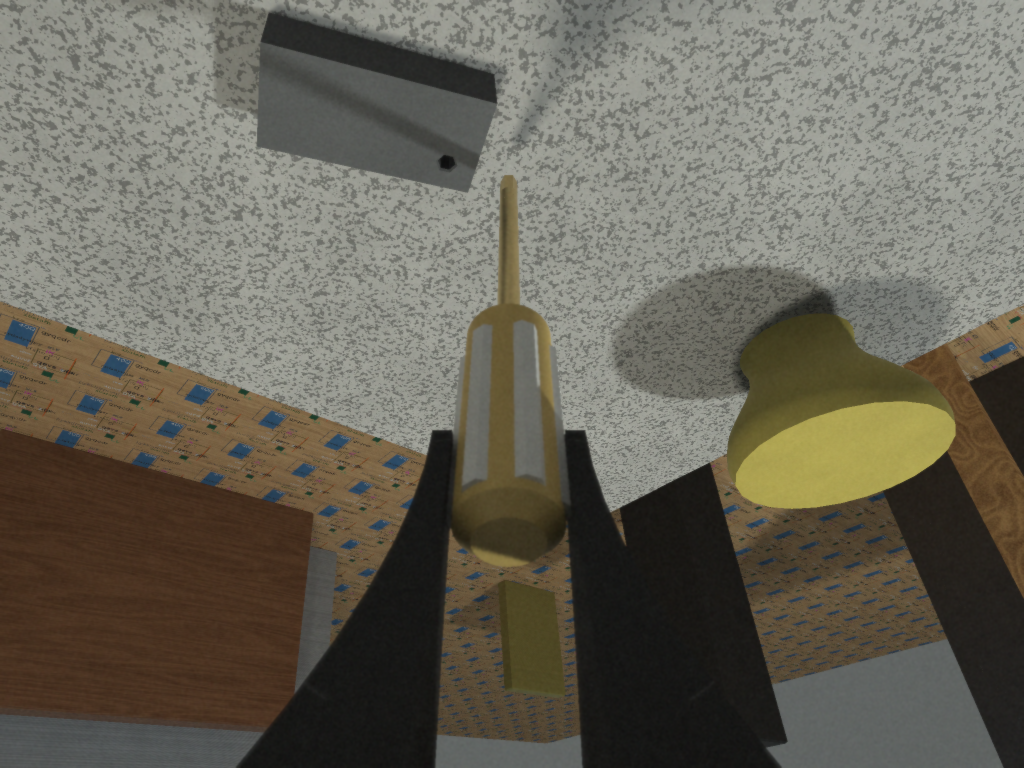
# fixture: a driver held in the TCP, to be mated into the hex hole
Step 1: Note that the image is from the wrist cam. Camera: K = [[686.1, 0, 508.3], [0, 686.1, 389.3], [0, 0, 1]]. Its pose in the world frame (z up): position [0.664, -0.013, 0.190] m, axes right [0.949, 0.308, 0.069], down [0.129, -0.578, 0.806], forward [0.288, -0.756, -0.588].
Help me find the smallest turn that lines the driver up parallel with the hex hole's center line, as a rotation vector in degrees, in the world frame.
[13, 8, 0]
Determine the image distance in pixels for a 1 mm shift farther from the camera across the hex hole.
2.9
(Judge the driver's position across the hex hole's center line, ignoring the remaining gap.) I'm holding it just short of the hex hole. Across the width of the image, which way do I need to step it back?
To the left.
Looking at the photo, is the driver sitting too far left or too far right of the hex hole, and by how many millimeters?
Too far right, 18.1 mm
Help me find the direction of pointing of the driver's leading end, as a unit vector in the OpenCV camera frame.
[0.00, -0.63, 0.78]
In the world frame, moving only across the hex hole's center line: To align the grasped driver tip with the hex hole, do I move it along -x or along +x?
-x
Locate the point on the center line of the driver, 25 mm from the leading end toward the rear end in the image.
[508, 217]
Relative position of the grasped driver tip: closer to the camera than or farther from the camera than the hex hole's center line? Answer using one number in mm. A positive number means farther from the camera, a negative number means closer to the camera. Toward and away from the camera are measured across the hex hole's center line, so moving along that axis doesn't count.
5.6
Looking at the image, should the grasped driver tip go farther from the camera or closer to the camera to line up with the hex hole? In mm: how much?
5.6 mm closer
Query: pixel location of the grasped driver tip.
[508, 181]
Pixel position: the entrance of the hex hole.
[446, 163]
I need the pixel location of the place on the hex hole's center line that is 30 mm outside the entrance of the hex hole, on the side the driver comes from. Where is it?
[448, 231]
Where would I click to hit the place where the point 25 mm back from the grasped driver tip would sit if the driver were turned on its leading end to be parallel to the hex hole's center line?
[514, 237]
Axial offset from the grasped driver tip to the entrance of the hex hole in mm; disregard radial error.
3.0 mm
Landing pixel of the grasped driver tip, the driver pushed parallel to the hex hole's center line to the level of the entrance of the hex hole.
[508, 175]
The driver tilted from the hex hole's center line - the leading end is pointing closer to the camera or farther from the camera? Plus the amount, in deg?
15.3° farther
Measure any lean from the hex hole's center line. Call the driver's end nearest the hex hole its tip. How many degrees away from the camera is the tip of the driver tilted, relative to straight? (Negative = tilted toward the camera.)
15.3°
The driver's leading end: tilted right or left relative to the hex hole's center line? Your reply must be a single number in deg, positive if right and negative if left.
3.5
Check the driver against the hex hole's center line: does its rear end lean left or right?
Left
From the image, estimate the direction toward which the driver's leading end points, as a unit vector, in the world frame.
[0.14, -0.23, -0.96]
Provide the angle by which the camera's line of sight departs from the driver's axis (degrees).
21.9
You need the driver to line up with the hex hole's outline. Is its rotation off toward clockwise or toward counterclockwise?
It's off toward counterclockwise.
